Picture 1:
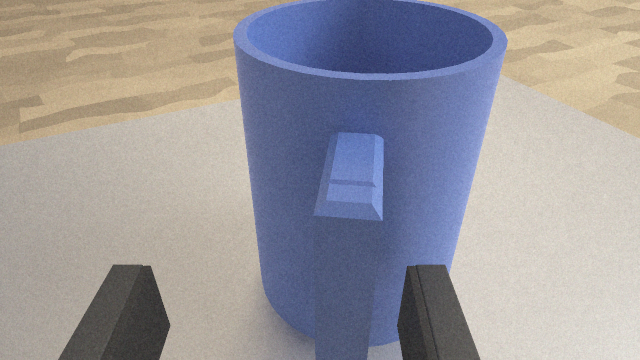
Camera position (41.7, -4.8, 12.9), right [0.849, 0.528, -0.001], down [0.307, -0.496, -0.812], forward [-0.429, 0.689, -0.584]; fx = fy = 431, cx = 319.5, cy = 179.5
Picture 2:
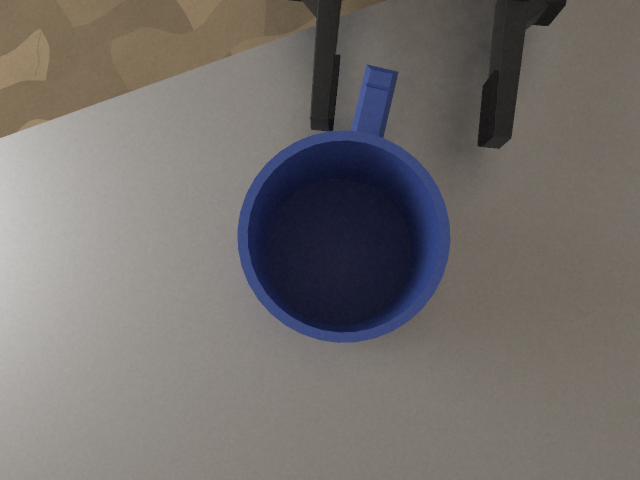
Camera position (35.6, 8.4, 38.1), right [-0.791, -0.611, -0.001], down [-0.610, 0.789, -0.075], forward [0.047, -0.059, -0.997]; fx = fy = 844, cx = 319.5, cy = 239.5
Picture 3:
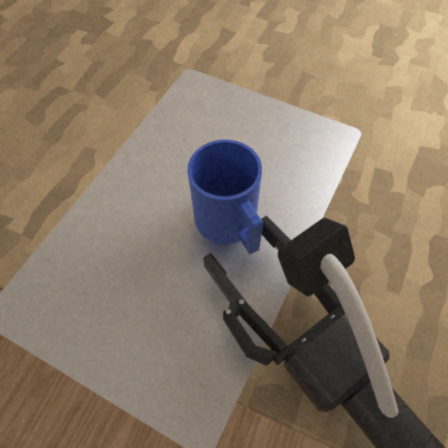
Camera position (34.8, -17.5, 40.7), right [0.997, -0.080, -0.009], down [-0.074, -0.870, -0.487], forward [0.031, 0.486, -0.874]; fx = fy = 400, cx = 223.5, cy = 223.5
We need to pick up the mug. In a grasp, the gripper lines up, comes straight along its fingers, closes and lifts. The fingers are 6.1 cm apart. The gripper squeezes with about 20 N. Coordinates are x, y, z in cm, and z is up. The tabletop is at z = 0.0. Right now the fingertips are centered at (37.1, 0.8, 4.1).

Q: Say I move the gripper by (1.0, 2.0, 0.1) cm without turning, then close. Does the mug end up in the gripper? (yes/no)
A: yes
